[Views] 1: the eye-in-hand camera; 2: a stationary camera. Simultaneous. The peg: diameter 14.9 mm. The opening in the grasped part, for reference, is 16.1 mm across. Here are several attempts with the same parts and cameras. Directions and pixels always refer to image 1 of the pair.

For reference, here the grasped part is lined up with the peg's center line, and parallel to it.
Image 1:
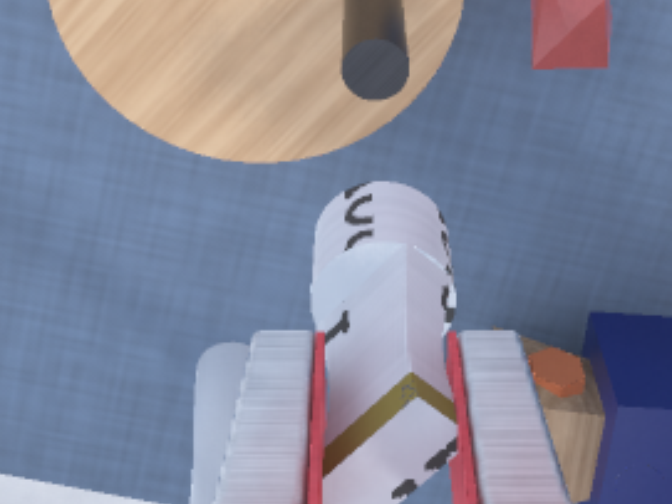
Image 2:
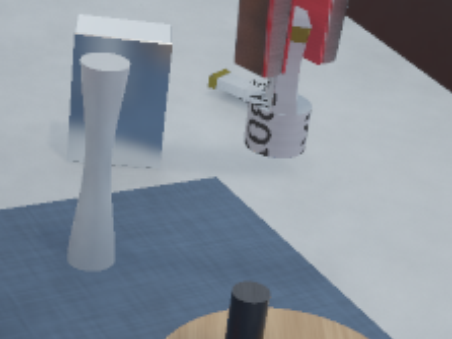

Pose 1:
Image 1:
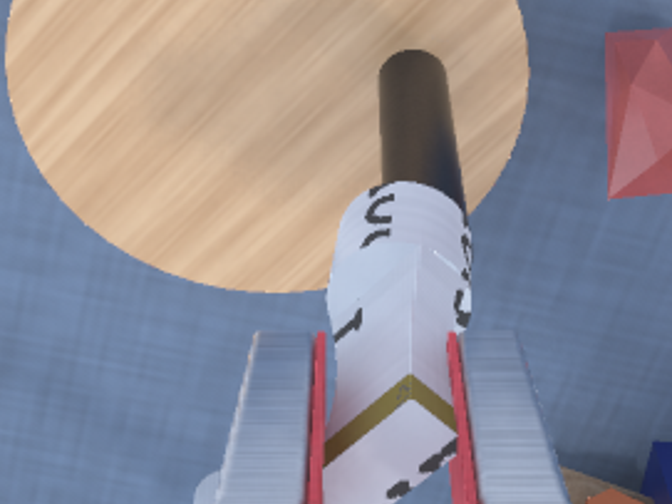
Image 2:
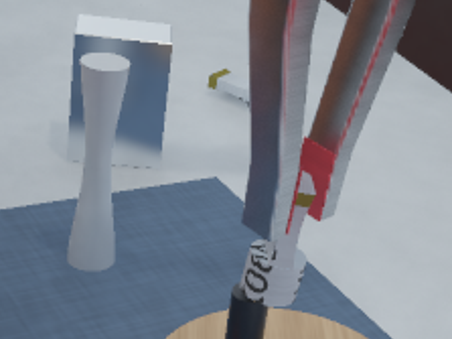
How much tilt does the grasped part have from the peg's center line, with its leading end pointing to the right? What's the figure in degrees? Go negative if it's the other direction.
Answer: +5
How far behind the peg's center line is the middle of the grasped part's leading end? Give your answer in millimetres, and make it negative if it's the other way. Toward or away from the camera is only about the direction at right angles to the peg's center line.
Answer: -5
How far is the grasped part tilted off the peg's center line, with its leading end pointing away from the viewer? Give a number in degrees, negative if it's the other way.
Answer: +4
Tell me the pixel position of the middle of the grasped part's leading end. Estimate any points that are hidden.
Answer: (404, 238)

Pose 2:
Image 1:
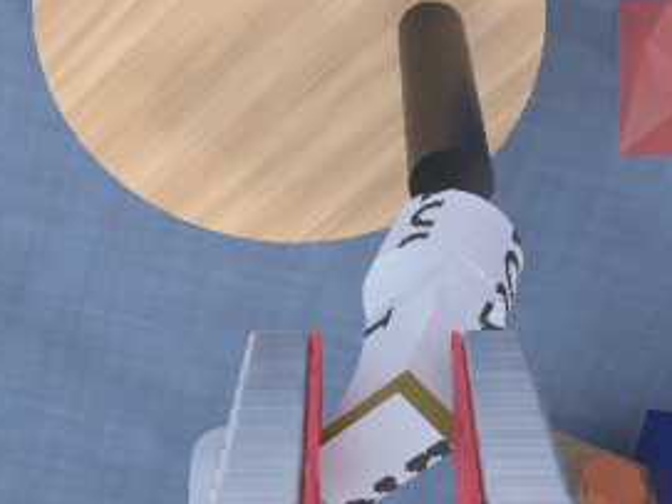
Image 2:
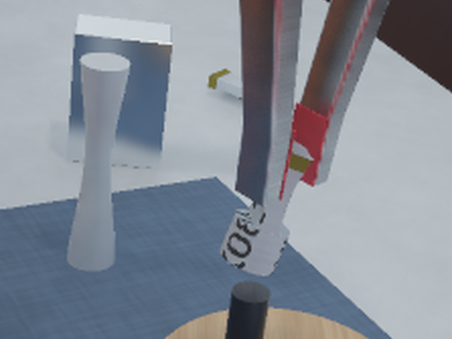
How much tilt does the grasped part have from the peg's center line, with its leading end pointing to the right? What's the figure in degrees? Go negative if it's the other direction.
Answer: +17
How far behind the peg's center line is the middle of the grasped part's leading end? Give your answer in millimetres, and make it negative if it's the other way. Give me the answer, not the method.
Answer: +5
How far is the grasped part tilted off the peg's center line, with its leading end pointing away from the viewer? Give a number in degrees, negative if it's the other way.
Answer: +7
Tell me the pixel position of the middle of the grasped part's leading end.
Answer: (456, 248)

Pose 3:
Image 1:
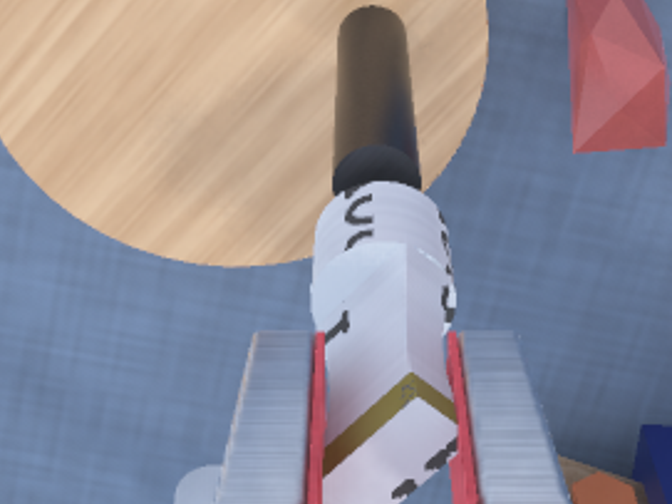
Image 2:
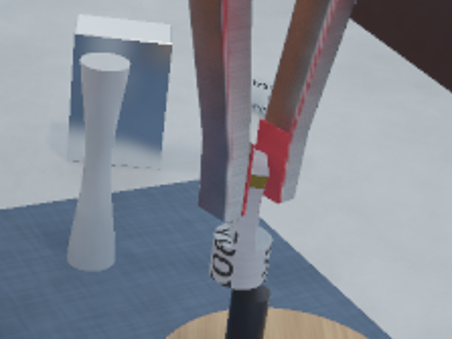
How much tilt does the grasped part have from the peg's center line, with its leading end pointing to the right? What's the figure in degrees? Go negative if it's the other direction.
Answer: 0
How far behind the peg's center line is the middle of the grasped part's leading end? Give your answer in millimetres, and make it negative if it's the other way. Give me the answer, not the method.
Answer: +8
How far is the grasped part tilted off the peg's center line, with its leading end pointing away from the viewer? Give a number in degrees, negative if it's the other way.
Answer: 0
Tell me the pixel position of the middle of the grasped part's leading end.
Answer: (381, 238)
